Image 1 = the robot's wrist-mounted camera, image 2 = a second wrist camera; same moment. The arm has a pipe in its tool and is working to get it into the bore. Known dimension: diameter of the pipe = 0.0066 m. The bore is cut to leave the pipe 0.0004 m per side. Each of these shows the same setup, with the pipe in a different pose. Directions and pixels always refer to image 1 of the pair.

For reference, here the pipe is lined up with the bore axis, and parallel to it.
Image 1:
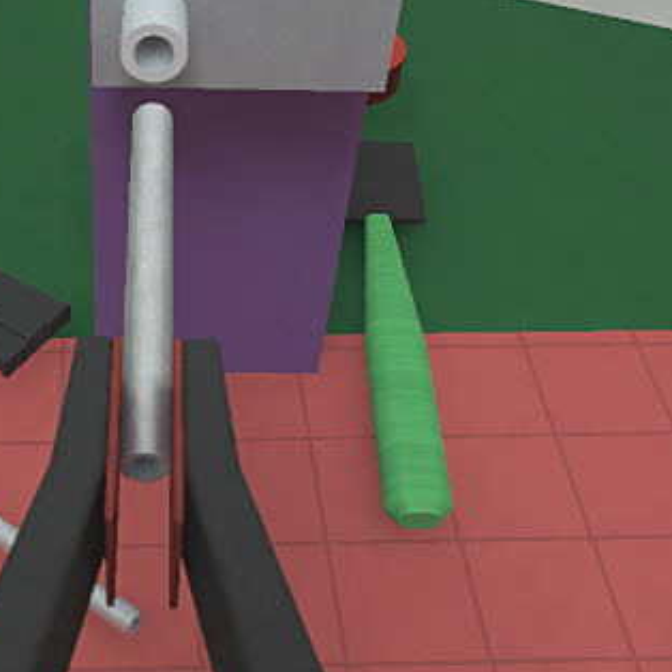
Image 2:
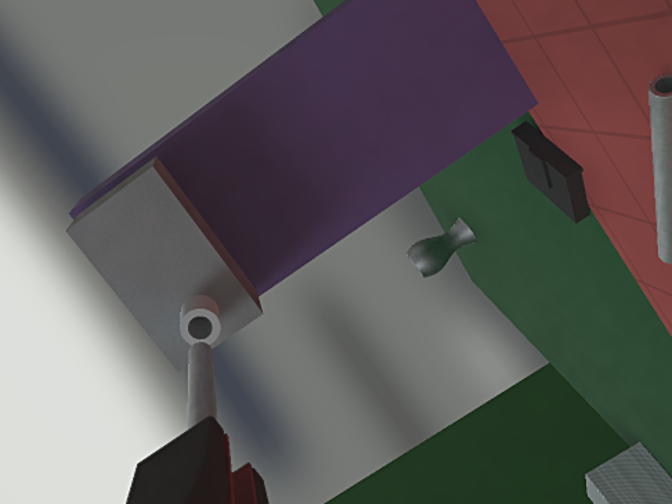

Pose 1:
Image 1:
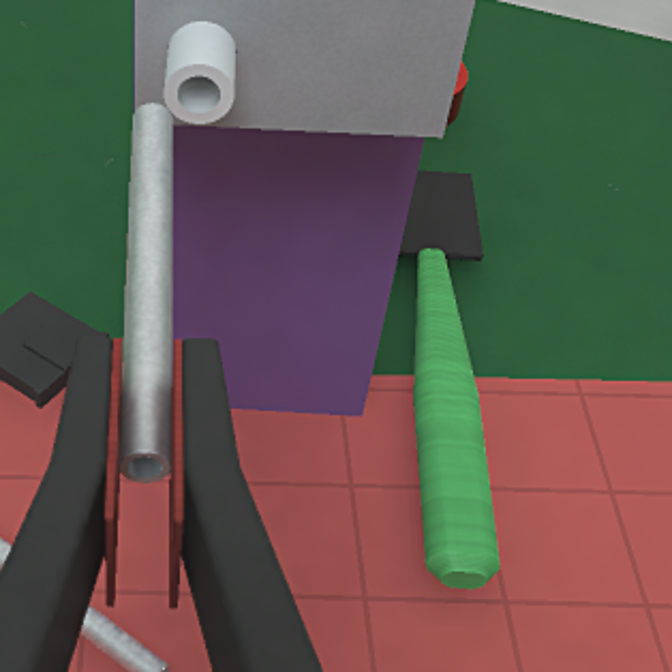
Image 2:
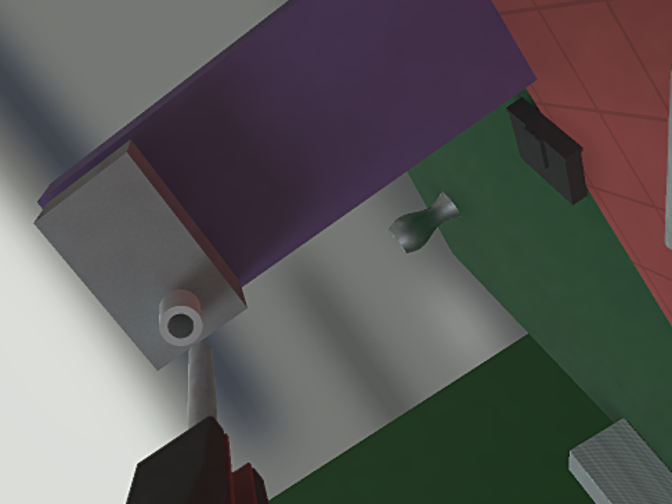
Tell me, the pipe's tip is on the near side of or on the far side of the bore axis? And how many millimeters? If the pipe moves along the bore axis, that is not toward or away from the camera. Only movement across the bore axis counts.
Far side, 1.4 mm
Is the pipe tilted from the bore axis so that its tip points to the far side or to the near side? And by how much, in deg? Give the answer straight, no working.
0 degrees
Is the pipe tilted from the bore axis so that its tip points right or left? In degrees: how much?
Left, 3 degrees

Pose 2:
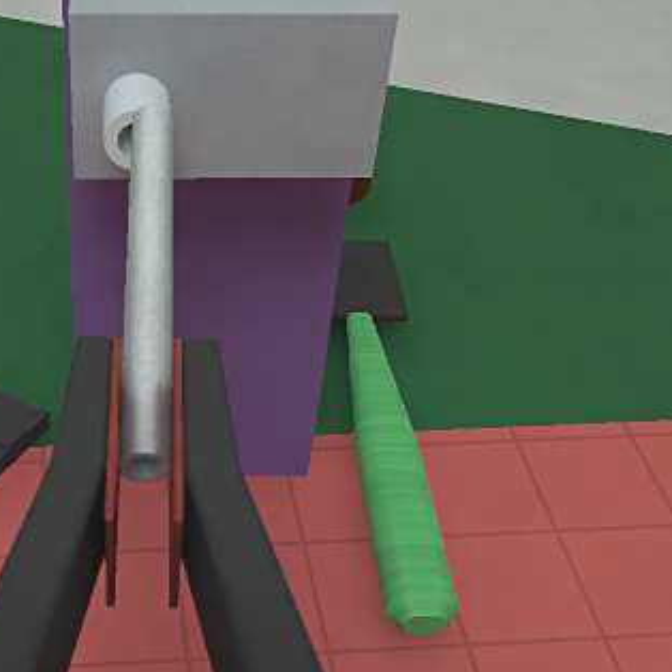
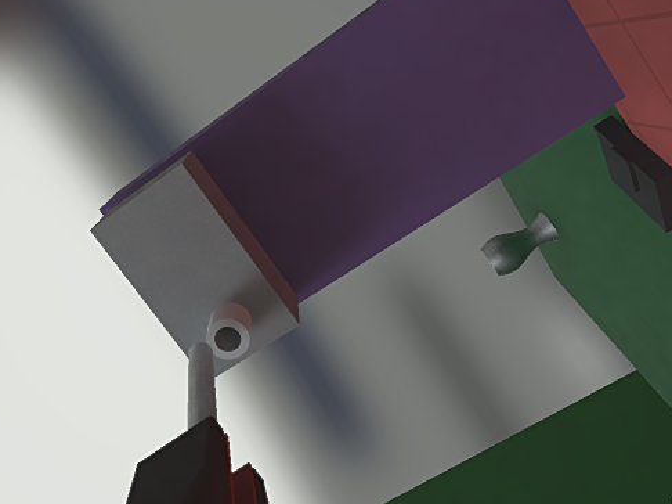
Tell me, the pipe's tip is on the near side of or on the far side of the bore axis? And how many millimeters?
Near side, 6.8 mm
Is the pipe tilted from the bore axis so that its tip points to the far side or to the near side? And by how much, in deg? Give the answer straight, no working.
Near side, 6 degrees
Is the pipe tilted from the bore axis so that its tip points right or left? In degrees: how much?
Right, 3 degrees

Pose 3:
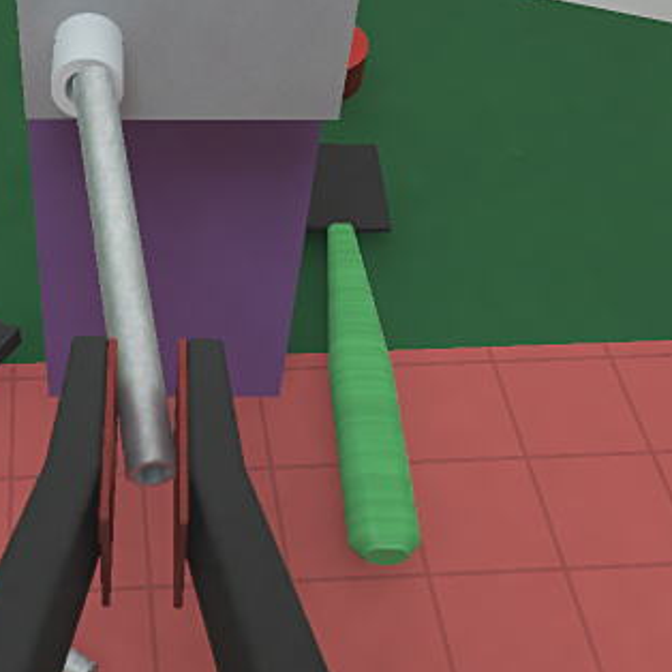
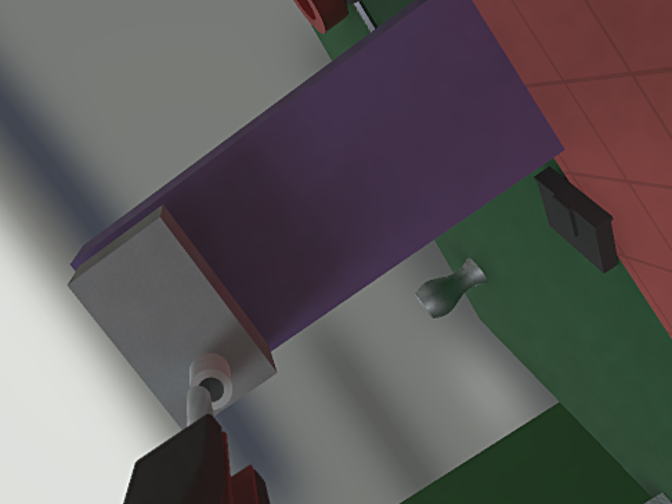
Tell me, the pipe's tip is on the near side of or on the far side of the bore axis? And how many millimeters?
Near side, 3.5 mm
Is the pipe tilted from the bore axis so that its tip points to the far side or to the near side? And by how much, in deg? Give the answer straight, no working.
Near side, 6 degrees
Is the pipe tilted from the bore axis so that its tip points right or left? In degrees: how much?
Left, 7 degrees
